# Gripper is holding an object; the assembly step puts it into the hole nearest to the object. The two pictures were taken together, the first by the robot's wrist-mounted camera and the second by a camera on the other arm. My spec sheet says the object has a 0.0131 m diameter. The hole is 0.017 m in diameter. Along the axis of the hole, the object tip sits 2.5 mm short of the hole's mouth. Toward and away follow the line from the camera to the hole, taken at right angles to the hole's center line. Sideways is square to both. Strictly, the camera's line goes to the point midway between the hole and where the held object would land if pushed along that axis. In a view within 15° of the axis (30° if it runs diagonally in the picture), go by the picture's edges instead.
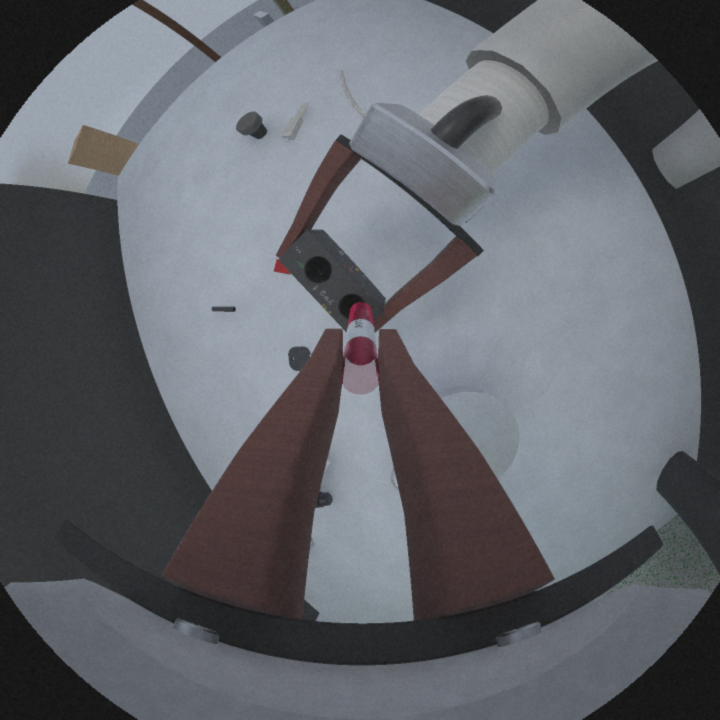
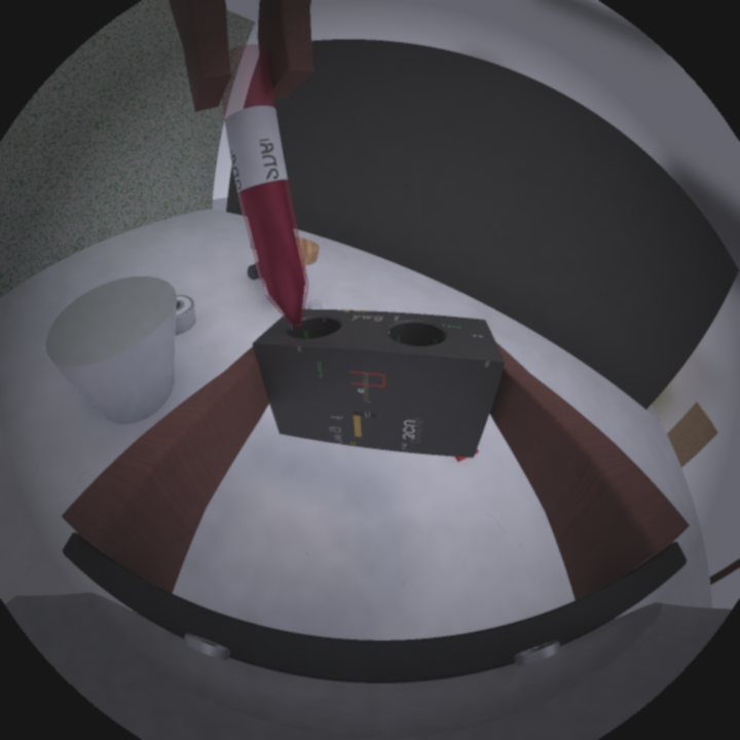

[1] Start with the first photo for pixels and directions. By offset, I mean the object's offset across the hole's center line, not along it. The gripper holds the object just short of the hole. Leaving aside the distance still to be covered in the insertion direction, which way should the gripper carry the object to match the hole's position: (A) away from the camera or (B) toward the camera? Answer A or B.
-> A
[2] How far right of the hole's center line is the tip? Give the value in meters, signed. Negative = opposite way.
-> 0.0049
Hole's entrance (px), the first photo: [352, 307]
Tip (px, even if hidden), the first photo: [361, 307]
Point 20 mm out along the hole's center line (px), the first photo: [346, 317]
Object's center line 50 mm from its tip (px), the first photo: [360, 338]
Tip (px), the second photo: [297, 324]
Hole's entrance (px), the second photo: [313, 325]
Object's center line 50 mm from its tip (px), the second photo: [257, 157]
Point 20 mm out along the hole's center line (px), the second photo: [306, 263]
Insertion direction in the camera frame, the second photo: [0.02, 0.83, 0.55]
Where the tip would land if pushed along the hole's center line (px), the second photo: [298, 332]
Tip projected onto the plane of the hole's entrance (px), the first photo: [361, 306]
